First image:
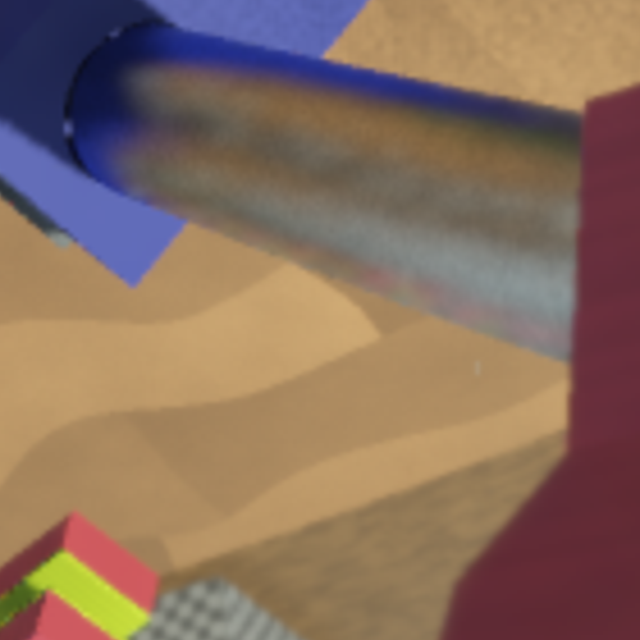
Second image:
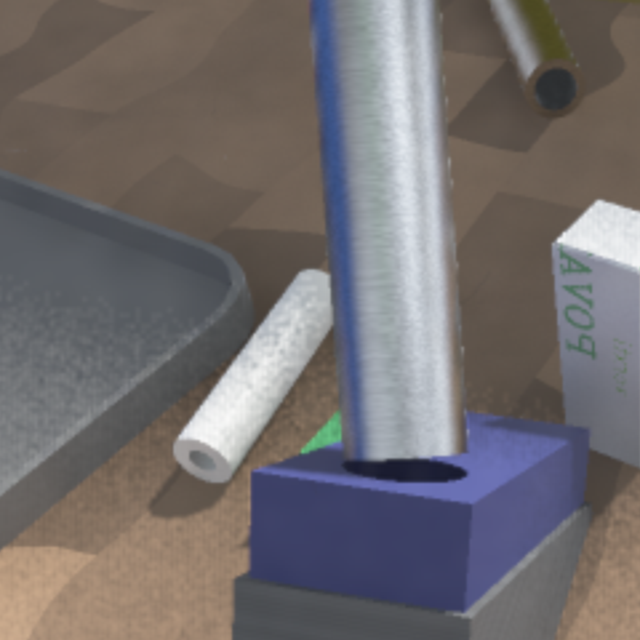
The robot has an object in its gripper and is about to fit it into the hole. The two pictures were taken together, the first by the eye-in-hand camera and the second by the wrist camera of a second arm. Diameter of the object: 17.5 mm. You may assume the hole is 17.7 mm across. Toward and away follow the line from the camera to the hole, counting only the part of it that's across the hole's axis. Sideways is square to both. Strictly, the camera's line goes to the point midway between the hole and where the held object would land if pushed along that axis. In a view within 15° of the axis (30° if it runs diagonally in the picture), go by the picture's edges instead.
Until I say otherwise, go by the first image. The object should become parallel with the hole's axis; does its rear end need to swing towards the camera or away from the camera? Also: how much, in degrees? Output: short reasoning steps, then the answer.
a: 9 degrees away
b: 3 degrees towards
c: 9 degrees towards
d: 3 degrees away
Tip at (150, 111)
50 mm back along its center line: (471, 207)
If it were straight, that would be at (491, 319)
The difference has a component of 63.8 px towards the camera
At about 8.33 px/mm, that's 63.8 / 8.33 = 7.7 mm
Its rear end leans asin(7.7 / 50) = 9° that way, so its tip points away from the camera
So: a
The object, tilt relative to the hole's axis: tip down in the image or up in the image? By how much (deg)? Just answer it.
8 degrees down
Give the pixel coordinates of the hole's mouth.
(140, 105)
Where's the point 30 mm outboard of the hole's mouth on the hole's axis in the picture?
(320, 217)
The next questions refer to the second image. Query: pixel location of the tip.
(406, 455)
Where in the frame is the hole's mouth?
(405, 469)
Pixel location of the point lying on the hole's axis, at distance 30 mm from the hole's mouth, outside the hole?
(418, 252)
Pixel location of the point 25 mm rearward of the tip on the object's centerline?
(393, 275)
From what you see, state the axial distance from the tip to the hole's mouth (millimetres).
1.9
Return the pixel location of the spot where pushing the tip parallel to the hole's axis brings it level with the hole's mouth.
(405, 469)
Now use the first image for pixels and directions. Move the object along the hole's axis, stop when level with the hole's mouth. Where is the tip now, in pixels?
(140, 105)
